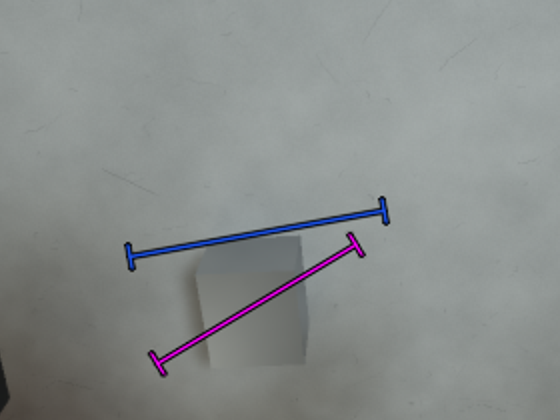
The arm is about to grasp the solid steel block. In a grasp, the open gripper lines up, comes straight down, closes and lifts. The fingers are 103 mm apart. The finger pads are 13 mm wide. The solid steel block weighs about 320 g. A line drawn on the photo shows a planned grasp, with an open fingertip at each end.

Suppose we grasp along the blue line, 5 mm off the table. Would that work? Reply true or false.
false
